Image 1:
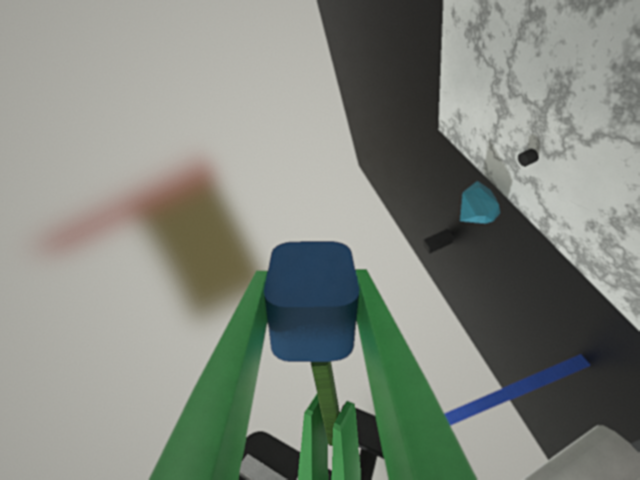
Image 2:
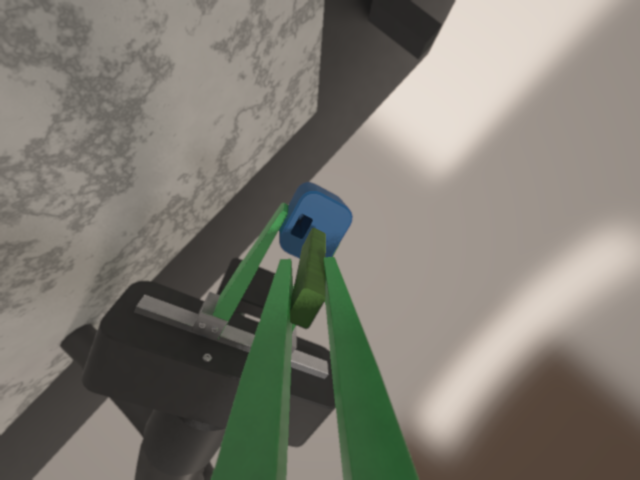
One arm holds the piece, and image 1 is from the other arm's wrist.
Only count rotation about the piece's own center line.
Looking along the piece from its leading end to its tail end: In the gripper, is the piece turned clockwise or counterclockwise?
Counterclockwise
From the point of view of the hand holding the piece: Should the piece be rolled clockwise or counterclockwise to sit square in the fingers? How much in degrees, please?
Counterclockwise, 28.0°
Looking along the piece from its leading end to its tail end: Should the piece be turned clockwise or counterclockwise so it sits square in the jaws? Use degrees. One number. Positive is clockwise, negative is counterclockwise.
28.0
